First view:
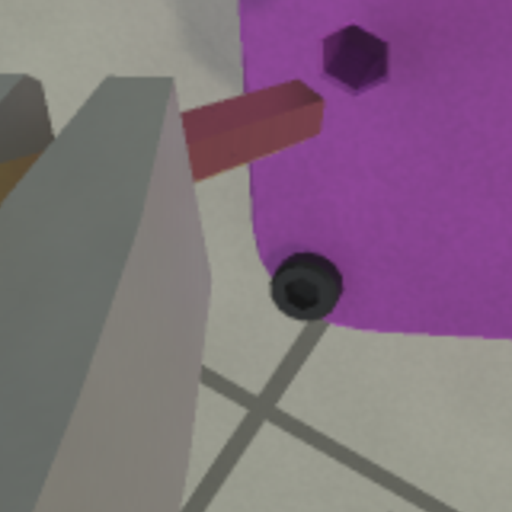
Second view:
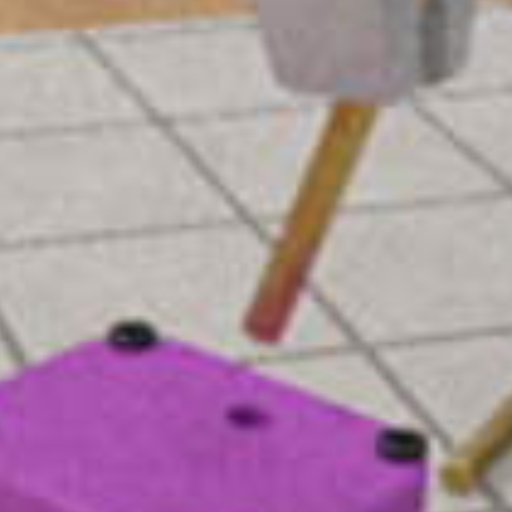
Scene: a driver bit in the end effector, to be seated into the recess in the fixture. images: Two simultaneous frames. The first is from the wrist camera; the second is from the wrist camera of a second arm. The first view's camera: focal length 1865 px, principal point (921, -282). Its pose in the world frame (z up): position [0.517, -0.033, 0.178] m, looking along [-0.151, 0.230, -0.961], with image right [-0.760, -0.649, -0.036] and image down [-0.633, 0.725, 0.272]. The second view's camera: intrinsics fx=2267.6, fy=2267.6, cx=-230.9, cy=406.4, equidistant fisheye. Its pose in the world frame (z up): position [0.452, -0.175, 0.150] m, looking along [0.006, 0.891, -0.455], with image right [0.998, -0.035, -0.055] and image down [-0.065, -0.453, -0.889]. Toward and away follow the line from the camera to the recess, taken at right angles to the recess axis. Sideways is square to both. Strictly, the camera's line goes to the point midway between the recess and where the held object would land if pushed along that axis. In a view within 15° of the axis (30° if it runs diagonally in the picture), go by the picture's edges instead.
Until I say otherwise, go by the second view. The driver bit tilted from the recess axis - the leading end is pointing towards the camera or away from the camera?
Away

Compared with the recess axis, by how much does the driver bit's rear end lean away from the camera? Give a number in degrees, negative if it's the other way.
-13

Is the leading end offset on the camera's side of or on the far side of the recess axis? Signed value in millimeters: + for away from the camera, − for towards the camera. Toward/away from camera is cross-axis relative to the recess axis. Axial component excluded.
1.3

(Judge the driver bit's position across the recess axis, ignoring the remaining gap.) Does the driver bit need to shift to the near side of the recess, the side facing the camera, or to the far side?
near

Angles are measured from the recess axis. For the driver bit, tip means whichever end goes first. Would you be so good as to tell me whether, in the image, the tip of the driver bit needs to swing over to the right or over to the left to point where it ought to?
It needs to swing 17° over to the right.

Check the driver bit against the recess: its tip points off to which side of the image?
Left

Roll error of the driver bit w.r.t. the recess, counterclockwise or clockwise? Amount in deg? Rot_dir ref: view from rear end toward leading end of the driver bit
Clockwise, 3°

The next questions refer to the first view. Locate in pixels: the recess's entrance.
(352, 58)

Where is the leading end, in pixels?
(295, 112)

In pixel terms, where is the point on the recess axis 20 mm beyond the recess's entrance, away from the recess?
(272, 168)

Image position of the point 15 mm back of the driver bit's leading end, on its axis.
(227, 135)

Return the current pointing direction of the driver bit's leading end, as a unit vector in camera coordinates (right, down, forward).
[0.02, 0.09, 1.00]

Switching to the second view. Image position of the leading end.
(261, 332)

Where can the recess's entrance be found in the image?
(250, 414)

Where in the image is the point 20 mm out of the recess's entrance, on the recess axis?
(256, 263)

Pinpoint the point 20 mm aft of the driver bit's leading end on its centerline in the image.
(316, 203)

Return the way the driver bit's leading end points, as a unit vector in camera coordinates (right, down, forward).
[-0.18, 0.72, 0.67]

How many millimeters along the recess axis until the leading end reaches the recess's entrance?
10.4 mm

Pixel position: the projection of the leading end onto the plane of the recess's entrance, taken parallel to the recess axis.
(257, 410)

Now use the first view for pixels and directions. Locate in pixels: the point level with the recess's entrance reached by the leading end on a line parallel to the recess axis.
(335, 59)

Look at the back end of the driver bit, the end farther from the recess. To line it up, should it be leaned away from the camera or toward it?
Away
